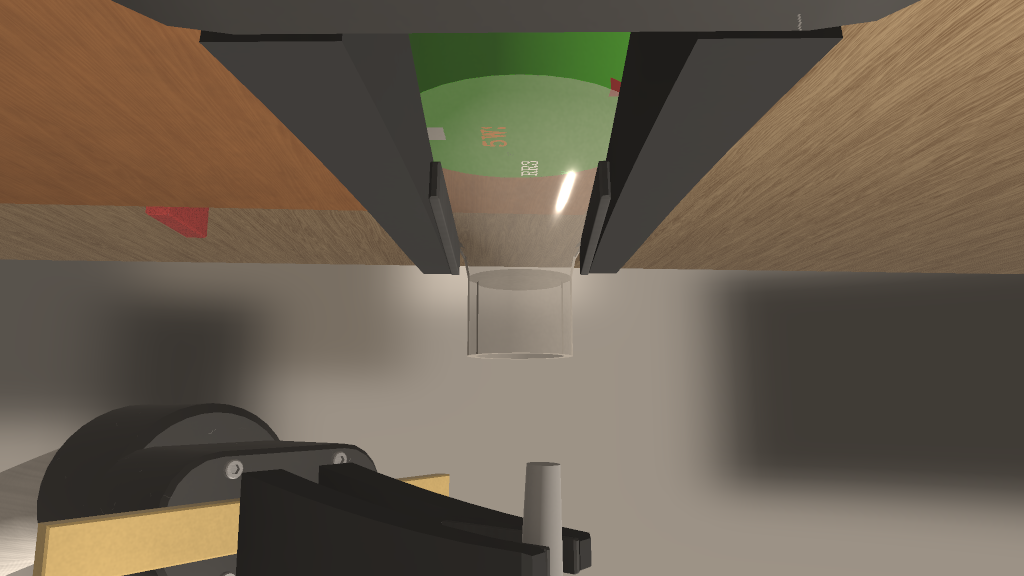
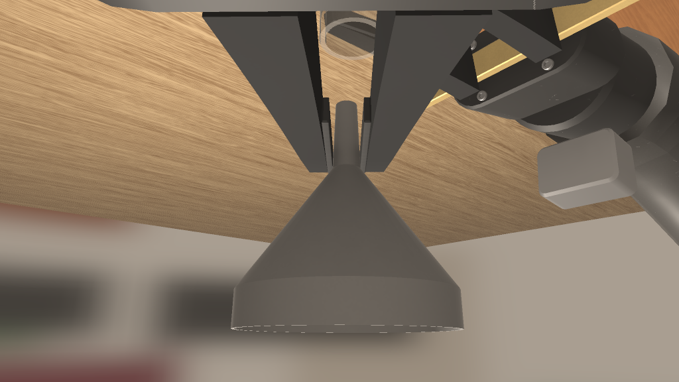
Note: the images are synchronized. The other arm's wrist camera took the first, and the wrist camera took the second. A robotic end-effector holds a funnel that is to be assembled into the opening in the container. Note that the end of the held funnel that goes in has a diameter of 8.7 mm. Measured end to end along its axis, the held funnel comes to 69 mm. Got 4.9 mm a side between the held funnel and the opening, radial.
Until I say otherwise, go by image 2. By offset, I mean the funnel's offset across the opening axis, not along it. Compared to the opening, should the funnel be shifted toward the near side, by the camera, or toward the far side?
Toward the near side, 4 mm.
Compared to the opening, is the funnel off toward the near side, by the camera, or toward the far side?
Toward the far side, 4 mm.
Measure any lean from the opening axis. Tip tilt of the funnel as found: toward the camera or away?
As found, the tip is tilted 2° away from the camera.
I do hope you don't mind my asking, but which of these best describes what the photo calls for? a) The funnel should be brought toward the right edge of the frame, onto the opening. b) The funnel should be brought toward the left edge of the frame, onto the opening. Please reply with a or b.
a
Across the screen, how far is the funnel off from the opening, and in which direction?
2 mm to the left
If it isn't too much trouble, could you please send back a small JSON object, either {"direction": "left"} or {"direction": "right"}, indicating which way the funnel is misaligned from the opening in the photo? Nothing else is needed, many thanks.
{"direction": "left"}
